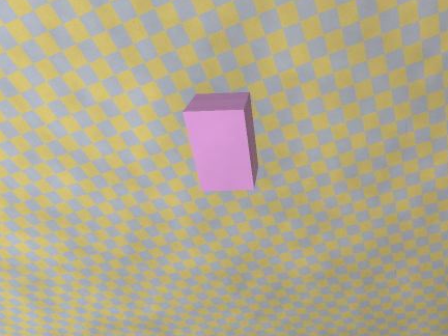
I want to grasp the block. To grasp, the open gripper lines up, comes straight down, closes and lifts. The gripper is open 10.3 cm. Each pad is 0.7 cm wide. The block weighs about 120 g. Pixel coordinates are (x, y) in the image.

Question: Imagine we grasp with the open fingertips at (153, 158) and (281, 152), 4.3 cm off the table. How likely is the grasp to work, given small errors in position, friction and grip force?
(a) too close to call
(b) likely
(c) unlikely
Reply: a
